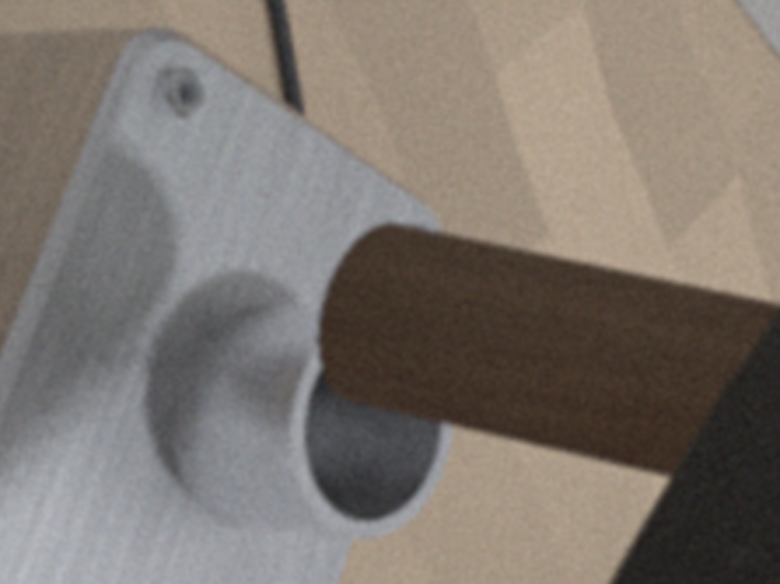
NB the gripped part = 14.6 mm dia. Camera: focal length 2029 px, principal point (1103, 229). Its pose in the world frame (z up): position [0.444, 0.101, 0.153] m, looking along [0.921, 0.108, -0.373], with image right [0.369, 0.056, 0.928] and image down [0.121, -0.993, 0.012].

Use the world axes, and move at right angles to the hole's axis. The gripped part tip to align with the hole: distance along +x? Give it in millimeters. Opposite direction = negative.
12.8
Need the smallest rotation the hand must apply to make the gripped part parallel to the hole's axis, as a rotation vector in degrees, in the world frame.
[-9, -8, 0]
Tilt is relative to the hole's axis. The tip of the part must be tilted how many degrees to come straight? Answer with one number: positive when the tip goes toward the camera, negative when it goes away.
-8°
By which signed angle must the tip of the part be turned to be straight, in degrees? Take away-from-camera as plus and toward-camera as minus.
+8°
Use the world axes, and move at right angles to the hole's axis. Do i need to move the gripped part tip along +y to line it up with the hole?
no
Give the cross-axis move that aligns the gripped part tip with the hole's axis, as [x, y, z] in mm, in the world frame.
[12.8, -8.8, 0.0]
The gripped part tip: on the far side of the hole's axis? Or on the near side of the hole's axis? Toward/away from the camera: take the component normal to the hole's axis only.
near side
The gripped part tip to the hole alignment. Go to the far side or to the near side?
far side
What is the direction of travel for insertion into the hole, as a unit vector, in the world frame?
[0.00, 0.00, -1.00]
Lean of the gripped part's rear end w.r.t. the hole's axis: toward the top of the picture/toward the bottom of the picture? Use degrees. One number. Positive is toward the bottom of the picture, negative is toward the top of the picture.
9
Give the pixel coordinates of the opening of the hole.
(376, 423)
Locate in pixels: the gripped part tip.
(377, 312)
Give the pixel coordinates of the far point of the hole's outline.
(442, 424)
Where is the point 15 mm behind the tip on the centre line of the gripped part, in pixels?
(543, 349)
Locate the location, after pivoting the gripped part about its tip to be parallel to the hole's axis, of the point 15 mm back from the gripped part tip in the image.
(533, 317)
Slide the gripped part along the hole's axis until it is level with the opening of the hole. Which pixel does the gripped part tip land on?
(276, 309)
